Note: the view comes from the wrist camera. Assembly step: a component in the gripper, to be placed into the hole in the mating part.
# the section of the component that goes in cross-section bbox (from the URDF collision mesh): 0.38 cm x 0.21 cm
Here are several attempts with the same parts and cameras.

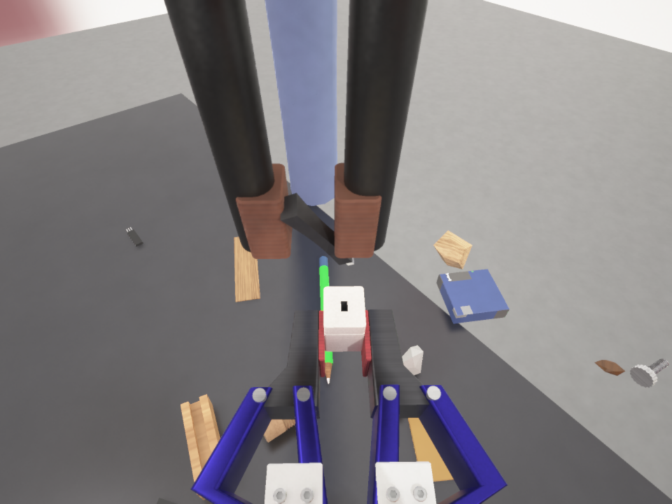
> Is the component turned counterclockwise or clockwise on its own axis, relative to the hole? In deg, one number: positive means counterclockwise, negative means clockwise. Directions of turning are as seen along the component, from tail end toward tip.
0.0
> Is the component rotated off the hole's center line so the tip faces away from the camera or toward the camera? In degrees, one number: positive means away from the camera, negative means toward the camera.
15.9
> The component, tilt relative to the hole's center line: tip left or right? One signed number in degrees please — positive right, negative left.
23.6
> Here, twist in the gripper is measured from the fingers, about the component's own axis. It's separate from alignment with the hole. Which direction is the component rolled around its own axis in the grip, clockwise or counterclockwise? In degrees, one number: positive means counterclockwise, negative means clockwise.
3.0
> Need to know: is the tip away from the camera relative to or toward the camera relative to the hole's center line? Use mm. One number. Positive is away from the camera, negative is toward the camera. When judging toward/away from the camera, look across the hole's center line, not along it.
1.5
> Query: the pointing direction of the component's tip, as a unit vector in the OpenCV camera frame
[0.42, 0.34, 0.84]
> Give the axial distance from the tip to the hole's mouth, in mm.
28.6

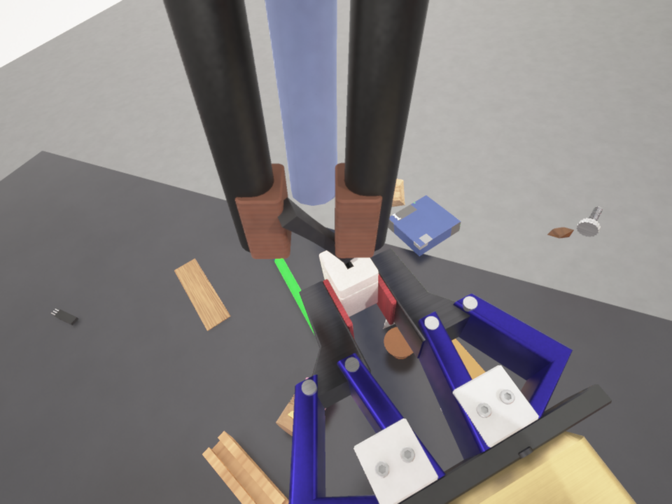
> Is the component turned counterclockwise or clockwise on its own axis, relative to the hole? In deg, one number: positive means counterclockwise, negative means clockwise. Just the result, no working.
-3.2
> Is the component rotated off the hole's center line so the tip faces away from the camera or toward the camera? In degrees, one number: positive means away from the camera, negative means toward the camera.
12.1
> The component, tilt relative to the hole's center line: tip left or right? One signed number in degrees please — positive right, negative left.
22.9
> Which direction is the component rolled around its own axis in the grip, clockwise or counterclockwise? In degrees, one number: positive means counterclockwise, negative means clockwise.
26.2
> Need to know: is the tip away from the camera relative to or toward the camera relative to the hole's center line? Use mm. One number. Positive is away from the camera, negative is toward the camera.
-4.9
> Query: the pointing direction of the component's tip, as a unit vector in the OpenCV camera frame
[0.46, 0.28, 0.84]
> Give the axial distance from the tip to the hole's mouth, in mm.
11.8

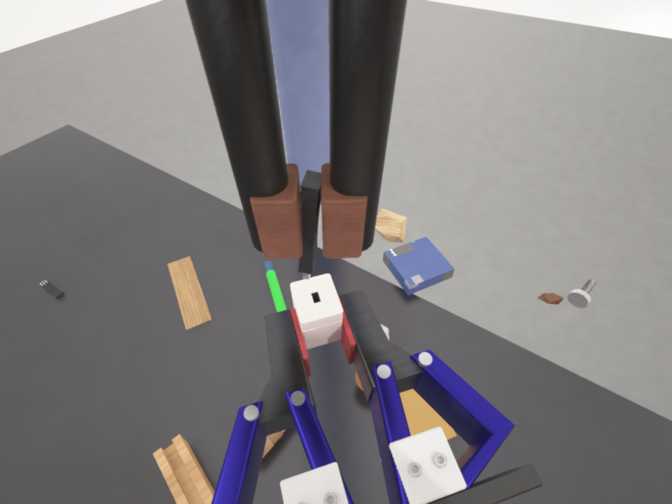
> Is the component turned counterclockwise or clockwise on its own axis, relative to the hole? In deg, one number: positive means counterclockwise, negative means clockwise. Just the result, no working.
-29.6
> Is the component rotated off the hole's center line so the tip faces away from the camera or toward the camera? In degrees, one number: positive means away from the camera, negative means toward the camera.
-2.9
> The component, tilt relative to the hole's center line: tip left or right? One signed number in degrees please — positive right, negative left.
-5.2
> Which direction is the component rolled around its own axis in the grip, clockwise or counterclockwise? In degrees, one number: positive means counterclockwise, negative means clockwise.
-13.2
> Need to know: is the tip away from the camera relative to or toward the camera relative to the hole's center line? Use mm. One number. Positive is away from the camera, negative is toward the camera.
-2.4
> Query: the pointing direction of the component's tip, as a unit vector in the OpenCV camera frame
[-0.08, 0.63, 0.77]
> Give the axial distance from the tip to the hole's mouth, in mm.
19.1

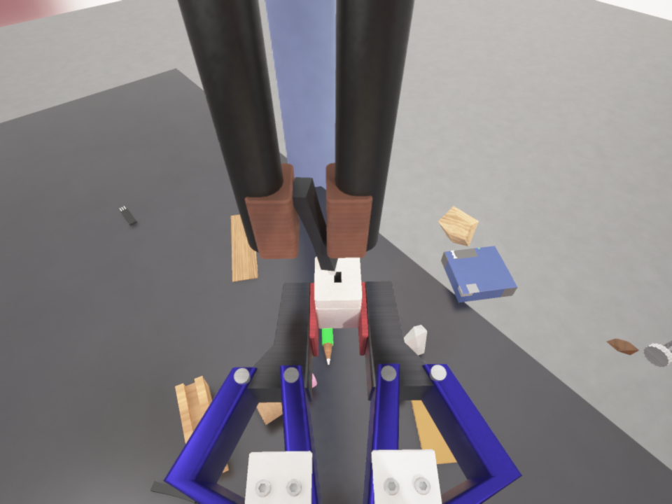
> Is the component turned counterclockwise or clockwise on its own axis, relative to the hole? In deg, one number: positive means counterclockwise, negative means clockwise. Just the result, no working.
-14.7
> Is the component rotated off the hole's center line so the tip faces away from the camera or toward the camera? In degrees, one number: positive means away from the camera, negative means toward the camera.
-0.4
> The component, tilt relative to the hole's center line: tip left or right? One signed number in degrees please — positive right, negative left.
11.0
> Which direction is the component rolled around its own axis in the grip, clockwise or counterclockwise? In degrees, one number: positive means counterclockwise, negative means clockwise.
-14.7
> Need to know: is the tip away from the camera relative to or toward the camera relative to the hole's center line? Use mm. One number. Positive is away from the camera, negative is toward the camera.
-1.5
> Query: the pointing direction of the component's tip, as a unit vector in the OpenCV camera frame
[0.21, 0.55, 0.81]
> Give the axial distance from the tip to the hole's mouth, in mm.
7.2

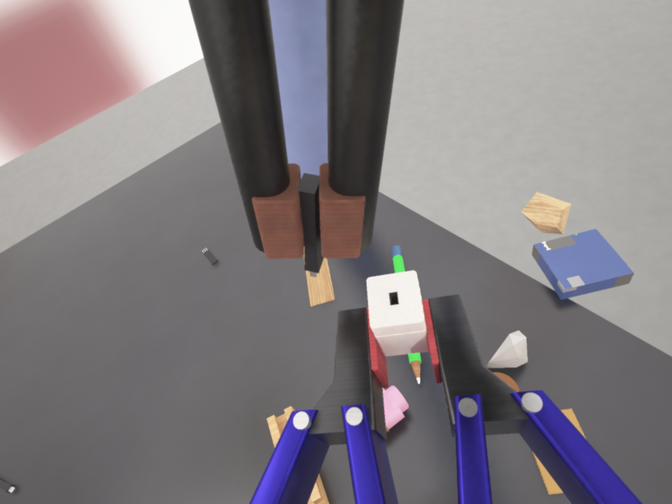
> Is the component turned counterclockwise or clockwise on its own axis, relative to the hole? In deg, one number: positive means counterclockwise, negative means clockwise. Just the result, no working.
-15.2
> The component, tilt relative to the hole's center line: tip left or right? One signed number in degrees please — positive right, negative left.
-14.8
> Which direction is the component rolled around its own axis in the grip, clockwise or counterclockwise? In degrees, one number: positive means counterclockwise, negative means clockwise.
-15.2
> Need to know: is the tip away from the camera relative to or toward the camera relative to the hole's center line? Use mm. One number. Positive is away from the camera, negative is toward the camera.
17.8
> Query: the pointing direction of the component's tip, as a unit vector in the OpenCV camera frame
[0.00, 0.59, 0.81]
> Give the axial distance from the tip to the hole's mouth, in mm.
4.0

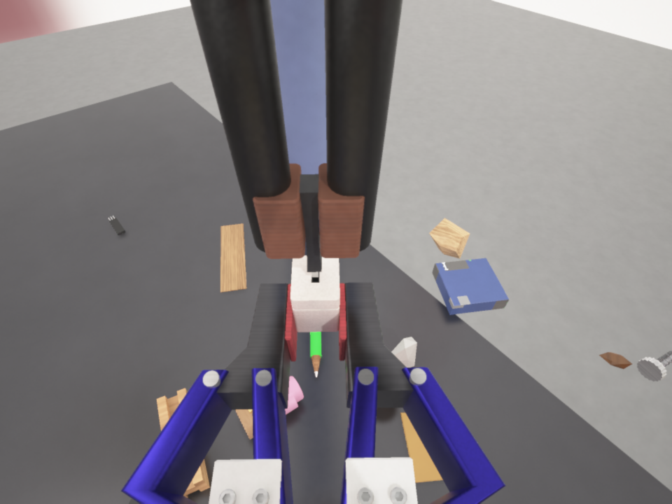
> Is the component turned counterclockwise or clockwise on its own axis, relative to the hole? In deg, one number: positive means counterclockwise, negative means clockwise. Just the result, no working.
0.0
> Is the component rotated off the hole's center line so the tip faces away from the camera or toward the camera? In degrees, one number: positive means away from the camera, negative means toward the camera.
0.0
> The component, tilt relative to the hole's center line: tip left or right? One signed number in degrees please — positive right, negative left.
0.0
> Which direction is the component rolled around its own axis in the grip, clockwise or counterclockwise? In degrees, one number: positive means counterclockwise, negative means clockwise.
0.0
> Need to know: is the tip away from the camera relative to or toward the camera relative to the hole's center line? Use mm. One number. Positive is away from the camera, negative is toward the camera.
0.0
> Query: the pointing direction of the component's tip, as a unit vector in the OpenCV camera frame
[0.00, 0.59, 0.81]
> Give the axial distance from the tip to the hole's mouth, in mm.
2.7

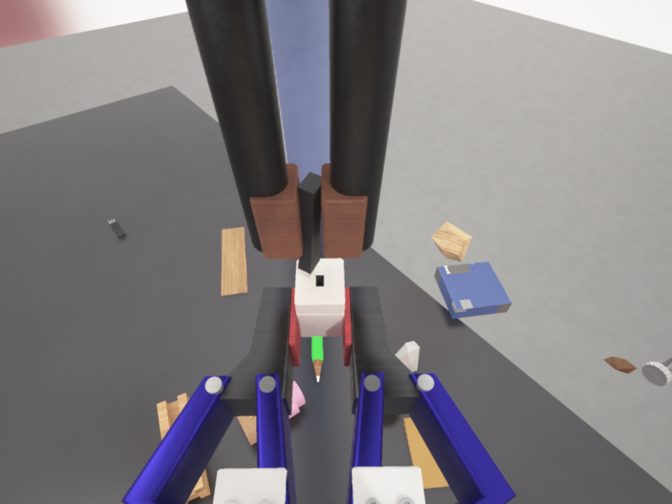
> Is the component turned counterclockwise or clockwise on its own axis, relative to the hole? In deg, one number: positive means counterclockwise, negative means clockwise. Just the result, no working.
-27.3
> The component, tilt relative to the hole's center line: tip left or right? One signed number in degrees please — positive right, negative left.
-3.9
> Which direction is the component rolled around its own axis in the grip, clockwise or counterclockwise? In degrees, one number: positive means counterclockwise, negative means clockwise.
-27.3
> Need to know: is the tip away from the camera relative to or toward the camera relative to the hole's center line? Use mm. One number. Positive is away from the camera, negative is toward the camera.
2.2
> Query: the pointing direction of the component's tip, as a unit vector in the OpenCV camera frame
[-0.07, 0.60, 0.80]
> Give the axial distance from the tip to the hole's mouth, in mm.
1.6

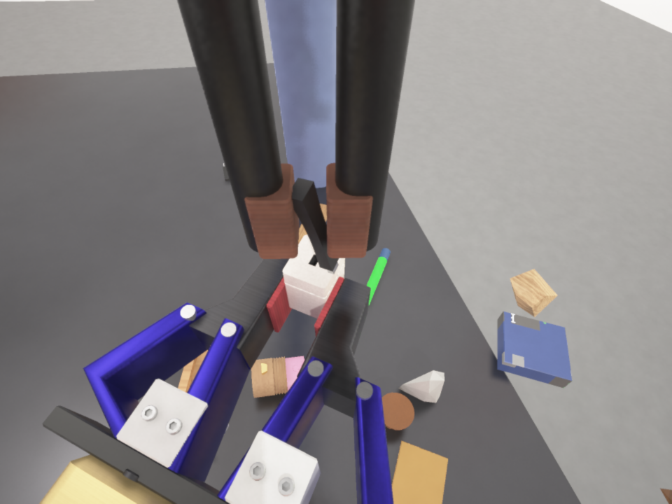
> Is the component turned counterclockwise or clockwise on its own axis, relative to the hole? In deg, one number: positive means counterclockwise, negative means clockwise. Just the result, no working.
-1.7
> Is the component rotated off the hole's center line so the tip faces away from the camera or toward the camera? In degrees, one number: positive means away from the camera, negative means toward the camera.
3.2
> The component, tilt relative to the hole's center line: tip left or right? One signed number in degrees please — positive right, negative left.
12.0
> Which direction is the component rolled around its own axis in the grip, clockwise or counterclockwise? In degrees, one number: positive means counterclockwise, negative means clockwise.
-26.1
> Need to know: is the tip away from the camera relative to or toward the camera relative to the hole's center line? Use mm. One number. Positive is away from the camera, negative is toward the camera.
-4.6
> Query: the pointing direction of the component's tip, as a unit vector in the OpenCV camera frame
[0.21, 0.52, 0.83]
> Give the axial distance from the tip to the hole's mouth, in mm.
1.5
